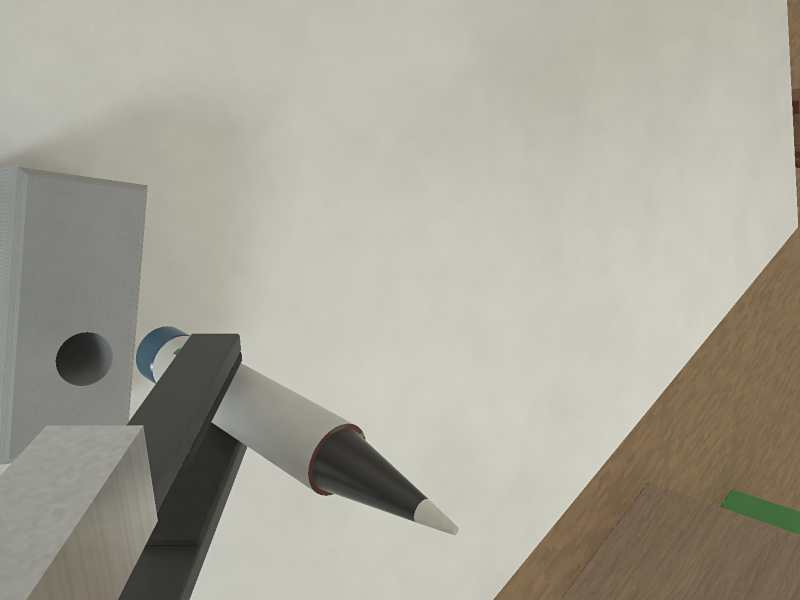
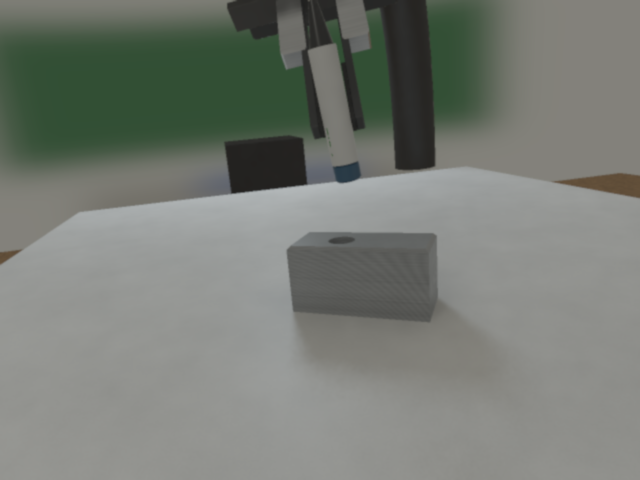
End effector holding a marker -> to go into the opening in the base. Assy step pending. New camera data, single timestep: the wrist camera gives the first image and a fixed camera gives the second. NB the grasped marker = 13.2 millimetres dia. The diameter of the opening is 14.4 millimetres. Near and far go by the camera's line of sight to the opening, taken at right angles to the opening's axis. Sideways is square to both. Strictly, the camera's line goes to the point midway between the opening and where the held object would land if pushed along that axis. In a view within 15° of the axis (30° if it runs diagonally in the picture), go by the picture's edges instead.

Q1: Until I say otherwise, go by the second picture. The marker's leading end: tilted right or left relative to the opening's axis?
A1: Right
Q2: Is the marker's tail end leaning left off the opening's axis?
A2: Yes
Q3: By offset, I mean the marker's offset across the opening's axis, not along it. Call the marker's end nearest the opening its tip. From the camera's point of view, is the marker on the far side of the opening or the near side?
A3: The near side
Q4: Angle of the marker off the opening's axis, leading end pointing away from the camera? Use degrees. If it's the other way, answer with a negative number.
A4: 3
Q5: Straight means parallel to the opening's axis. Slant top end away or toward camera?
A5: away
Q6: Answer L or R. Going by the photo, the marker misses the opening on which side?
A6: R
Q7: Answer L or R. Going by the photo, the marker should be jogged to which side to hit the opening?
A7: L
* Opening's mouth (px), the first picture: (85, 359)
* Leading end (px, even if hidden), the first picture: (161, 352)
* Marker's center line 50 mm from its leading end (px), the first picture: (292, 432)
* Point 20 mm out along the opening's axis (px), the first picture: (112, 375)
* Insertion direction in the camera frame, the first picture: [-0.67, -0.13, 0.73]
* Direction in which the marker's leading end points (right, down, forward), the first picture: [-0.72, -0.25, 0.65]
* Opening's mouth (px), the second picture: (341, 240)
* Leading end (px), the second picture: (348, 180)
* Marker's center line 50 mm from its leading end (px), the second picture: (327, 76)
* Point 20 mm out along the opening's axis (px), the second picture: (338, 203)
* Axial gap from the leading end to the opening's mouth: 33.0 mm
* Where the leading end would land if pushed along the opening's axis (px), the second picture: (353, 243)
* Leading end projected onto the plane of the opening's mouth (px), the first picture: (109, 328)
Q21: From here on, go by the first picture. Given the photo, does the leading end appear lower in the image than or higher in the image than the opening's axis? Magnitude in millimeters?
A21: Higher, 9.8 mm
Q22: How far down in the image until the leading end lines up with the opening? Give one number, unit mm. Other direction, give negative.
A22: 9.8
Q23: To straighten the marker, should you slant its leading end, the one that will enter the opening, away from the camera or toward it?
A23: away
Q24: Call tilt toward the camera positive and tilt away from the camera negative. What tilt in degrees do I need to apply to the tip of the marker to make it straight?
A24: -7°
